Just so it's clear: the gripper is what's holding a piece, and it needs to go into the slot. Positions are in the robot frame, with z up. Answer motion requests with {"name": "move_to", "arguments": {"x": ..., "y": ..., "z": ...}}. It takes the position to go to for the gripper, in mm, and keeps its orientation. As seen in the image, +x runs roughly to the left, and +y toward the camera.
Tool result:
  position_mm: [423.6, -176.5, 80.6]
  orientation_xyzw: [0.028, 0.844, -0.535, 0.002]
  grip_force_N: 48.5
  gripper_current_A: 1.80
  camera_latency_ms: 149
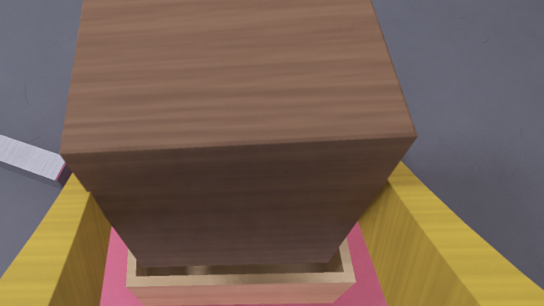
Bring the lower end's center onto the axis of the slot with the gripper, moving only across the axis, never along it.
{"name": "move_to", "arguments": {"x": 422.3, "y": -177.6, "z": 80.6}}
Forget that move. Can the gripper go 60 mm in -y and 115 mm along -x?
{"name": "move_to", "arguments": {"x": 308.6, "y": -236.5, "z": 80.6}}
